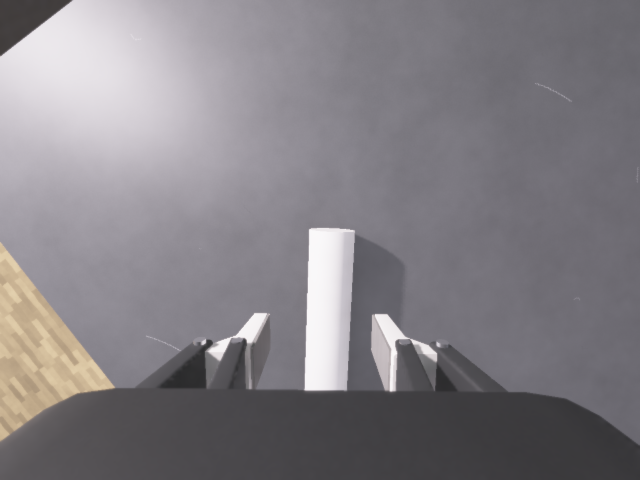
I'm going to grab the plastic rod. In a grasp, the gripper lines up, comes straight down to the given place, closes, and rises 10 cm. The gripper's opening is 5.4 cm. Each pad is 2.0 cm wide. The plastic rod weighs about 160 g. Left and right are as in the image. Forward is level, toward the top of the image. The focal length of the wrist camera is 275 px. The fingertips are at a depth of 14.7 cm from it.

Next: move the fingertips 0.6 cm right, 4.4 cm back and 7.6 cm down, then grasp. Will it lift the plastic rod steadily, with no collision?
Yes.
